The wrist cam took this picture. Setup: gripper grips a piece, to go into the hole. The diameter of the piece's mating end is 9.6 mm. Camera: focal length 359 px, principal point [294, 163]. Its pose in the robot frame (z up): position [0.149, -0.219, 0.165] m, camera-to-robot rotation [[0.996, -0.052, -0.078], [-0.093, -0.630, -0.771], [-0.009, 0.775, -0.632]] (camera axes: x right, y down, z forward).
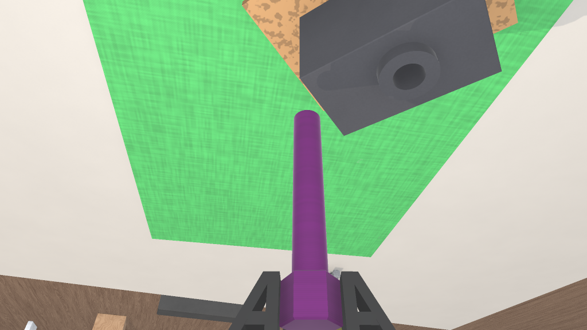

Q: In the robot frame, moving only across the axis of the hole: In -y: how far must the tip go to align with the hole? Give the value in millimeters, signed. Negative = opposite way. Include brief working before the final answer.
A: Move right ≈ 38.4 mm, along [0.99, 0.16, 0.00]
Move away from the camera ≈ 2.3 mm, along [0.16, -0.99, 0.00]
y: 38.4 × 0.16 + 2.3 × -0.99 = 3.9 mm
Final answer: -3.9

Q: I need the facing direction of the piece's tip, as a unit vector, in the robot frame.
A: [0.00, 0.00, -1.00]

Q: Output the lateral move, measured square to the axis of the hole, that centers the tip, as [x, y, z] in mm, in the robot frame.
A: [38.3, 4.0, 0.0]

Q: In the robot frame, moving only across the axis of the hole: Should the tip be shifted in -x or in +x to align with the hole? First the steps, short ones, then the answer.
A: Move right ≈ 38.4 mm, along [0.99, 0.16, 0.00]
Move away from the camera ≈ 2.3 mm, along [0.16, -0.99, 0.00]
x: 38.4 × 0.99 + 2.3 × 0.16 = 38.4 mm
Final answer: +x

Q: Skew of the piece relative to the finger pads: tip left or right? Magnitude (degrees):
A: 0°
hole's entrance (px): [409, 77]
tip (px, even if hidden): [306, 117]
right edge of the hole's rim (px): [425, 73]
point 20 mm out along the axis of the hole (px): [420, 114]
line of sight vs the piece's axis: 43°

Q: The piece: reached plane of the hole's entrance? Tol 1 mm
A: no
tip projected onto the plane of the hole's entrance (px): [306, 92]
